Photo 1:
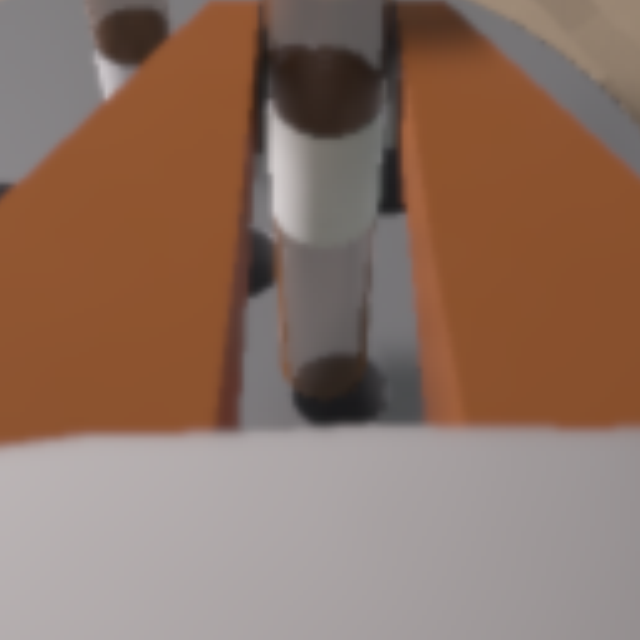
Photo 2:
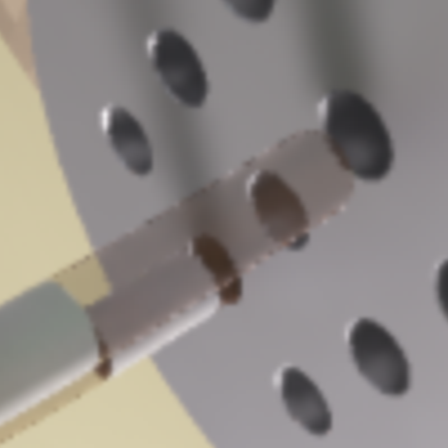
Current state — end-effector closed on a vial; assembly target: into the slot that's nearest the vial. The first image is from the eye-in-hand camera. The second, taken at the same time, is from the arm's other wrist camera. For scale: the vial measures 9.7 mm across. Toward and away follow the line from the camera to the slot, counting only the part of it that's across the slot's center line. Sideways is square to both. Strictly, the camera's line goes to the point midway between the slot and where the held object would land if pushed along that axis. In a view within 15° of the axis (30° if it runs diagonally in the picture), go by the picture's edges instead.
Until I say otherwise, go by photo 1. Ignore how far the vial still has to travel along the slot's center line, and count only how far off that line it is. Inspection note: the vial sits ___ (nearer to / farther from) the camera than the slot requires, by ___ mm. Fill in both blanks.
Farther from, 1 mm

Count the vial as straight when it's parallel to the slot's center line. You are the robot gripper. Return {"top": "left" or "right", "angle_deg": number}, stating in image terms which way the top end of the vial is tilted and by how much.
{"top": "right", "angle_deg": 2}

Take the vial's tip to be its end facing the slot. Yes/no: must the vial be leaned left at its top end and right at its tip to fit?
yes

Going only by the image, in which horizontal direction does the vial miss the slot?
Leftward

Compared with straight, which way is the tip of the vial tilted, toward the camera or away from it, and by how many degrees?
Away from the camera, 3°
